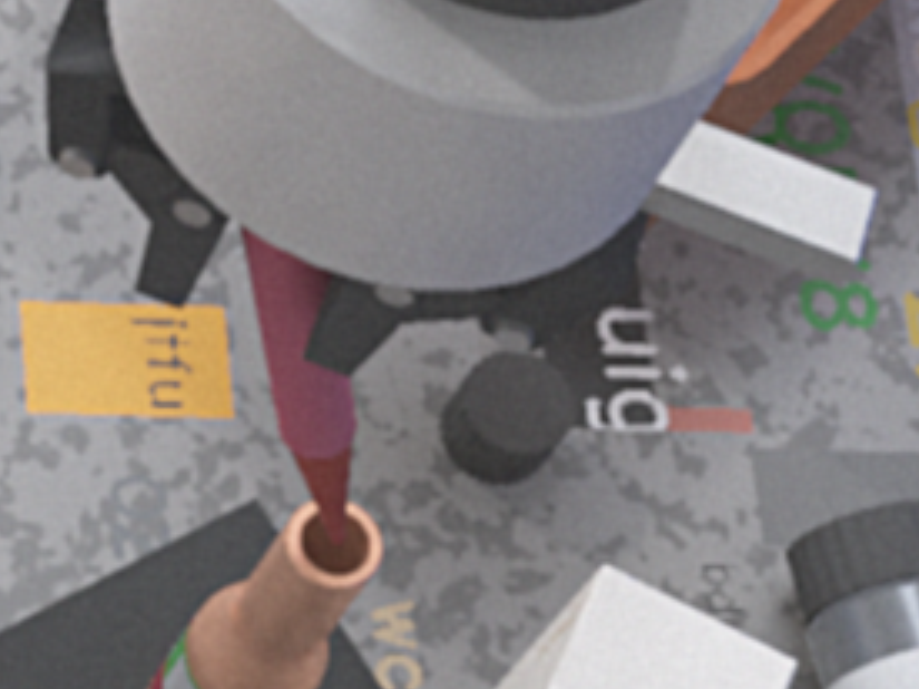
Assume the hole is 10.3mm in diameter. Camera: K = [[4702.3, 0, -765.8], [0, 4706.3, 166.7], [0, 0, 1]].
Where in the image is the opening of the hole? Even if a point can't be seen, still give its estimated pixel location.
(335, 542)
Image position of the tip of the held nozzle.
(337, 538)
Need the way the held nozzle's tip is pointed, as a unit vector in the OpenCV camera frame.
[0.27, 0.54, 0.80]
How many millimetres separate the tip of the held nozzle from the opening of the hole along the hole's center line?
1.5 mm
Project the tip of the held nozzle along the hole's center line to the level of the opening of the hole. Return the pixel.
(335, 542)
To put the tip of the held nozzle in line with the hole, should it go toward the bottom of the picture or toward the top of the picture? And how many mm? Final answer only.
0.1 mm up
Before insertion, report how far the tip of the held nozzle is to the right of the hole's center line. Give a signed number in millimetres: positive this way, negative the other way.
0.0
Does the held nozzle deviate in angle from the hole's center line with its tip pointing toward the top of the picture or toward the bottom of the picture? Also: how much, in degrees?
8° down
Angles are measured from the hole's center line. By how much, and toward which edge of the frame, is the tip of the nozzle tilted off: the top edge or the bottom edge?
8° toward the bottom edge
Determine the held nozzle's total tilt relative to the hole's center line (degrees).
20
